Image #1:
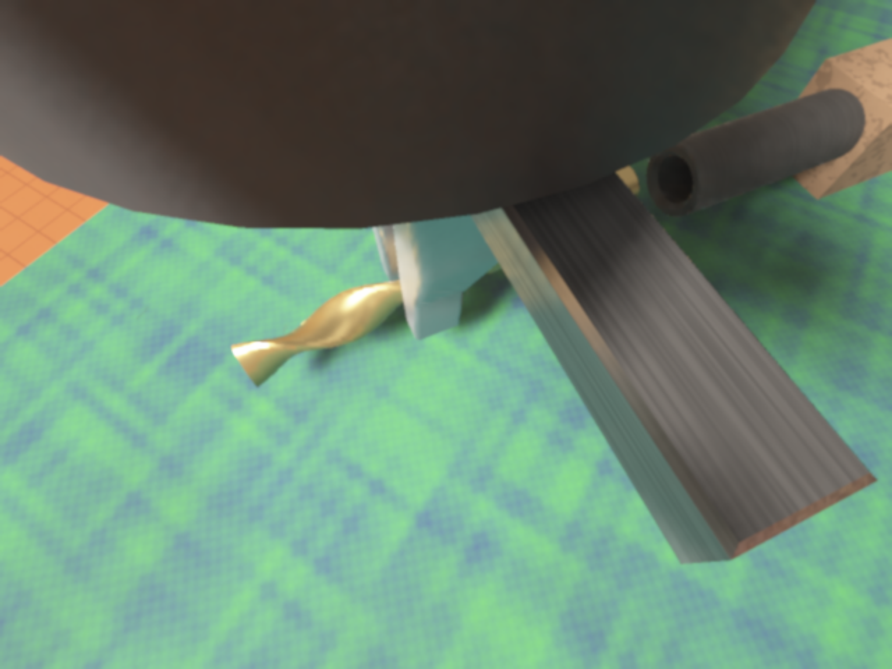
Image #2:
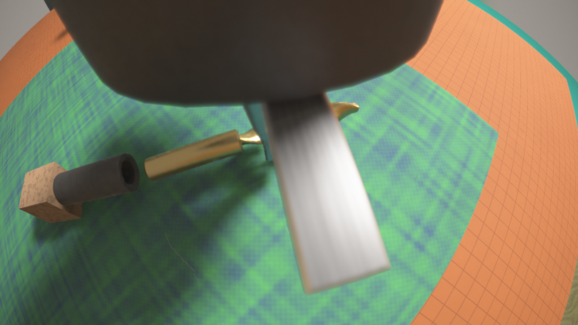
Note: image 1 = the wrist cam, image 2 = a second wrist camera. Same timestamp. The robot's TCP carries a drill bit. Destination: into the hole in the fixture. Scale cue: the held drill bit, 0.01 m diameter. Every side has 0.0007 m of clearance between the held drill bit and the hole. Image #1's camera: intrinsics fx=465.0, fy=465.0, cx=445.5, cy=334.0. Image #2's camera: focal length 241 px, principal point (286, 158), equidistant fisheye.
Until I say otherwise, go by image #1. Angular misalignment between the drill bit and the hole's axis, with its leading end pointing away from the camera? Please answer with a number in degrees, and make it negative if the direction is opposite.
+2.9
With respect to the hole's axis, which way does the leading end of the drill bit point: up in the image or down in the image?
up
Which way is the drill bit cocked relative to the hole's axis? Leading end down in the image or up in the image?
up
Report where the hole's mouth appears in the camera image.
(670, 181)
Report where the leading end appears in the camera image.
(626, 182)
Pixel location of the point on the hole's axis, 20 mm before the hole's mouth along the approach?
(599, 206)
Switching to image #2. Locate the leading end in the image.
(148, 170)
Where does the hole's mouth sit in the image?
(130, 172)
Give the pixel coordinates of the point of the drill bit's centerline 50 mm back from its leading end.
(260, 134)
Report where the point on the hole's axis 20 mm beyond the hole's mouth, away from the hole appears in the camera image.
(167, 162)
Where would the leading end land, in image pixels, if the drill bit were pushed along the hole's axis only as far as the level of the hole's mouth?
(127, 175)
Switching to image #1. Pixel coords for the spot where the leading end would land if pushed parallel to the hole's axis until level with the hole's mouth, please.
(667, 167)
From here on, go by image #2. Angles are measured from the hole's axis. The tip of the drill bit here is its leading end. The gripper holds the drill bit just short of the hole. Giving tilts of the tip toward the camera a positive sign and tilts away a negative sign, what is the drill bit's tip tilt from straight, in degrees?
+4.4°
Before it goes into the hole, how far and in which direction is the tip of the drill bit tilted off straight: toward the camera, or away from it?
4.4° toward the camera
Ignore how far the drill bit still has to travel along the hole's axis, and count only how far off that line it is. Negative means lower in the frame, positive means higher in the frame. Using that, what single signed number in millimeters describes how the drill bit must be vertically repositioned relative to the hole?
+1 mm
